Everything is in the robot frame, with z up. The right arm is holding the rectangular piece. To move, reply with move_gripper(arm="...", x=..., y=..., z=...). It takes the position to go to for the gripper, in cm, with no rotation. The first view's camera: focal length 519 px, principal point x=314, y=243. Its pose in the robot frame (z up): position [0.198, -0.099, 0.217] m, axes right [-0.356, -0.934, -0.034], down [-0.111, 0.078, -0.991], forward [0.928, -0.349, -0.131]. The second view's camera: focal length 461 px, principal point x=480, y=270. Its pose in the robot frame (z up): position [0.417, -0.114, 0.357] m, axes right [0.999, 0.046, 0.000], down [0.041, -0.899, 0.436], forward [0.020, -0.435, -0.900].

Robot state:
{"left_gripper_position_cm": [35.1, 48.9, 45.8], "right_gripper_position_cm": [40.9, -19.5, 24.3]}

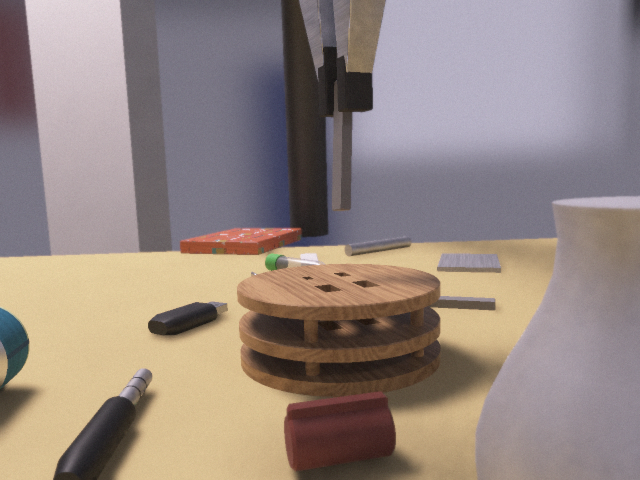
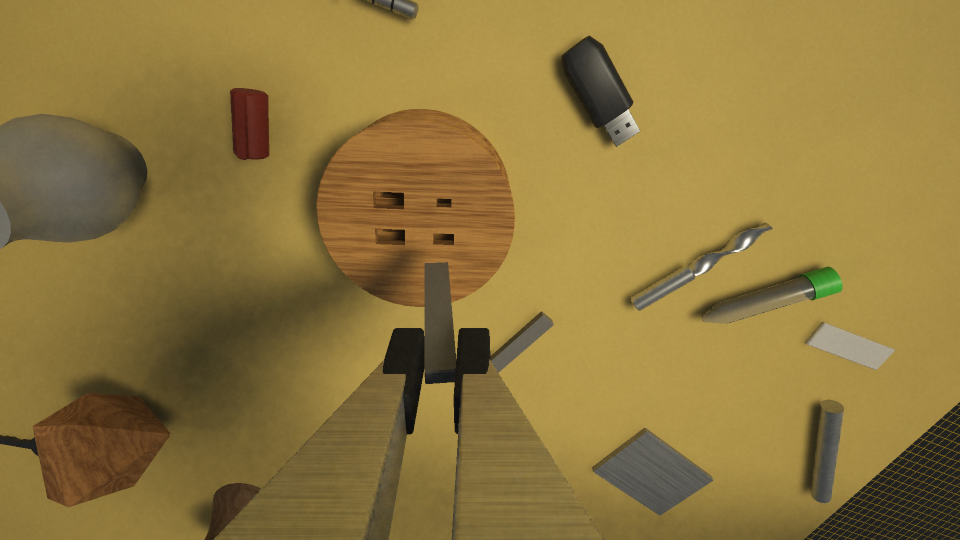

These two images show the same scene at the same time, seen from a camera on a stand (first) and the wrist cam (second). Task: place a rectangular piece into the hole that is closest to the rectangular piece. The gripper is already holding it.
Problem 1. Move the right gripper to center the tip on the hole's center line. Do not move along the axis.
move_gripper(arm="right", x=41.0, y=-19.5, z=24.3)
